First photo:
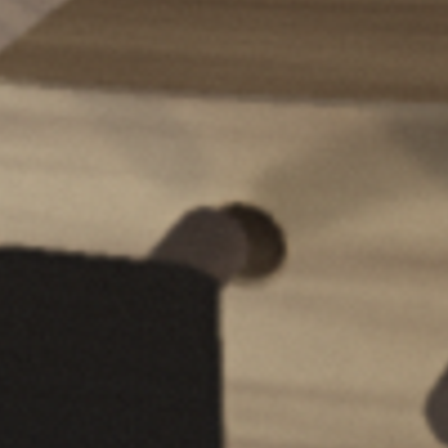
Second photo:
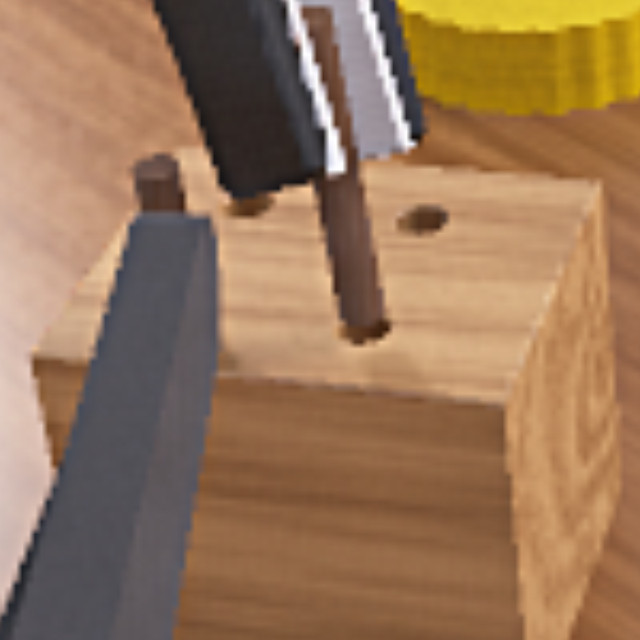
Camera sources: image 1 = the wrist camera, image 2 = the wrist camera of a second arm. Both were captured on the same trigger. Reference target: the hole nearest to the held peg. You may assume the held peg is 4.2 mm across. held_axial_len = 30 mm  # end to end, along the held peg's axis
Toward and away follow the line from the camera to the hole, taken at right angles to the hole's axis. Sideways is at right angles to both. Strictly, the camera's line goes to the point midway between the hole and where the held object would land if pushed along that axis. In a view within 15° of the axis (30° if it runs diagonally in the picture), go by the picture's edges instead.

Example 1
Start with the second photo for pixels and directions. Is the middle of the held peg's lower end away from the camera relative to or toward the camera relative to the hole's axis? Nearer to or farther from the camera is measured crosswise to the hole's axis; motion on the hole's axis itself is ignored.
toward
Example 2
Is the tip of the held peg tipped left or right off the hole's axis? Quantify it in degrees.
right, 3°
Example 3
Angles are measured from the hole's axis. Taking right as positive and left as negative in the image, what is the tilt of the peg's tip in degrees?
3°
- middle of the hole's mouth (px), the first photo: (242, 244)
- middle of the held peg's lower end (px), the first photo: (210, 242)
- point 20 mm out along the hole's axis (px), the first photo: (72, 431)
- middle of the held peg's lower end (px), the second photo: (362, 312)
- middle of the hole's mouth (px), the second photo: (363, 326)
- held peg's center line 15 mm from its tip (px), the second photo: (335, 168)
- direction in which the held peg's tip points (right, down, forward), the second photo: [0.10, 0.85, 0.52]
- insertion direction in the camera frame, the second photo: [0.04, 0.85, 0.52]
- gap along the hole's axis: 2 mm
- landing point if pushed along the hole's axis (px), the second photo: (365, 335)
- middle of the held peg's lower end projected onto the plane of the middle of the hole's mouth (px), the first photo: (229, 222)
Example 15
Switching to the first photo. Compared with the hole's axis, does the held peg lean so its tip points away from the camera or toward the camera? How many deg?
away, 2°
